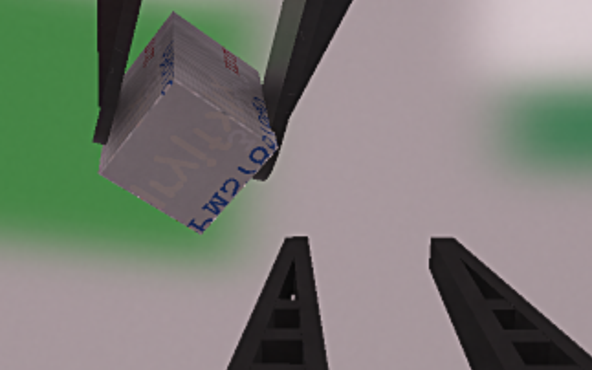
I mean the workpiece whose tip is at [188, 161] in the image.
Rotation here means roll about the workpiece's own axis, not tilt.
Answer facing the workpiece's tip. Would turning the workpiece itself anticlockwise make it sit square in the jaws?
Yes

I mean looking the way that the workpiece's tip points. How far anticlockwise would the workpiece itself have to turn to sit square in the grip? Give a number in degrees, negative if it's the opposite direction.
-22

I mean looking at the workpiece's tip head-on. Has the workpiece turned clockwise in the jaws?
Yes

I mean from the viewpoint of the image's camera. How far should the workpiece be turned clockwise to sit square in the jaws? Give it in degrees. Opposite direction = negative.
-22
